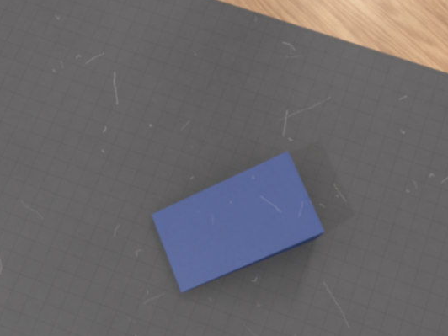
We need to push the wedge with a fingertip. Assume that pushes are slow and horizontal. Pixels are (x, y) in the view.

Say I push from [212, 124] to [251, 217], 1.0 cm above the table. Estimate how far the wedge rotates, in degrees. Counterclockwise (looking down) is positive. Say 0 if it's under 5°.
0
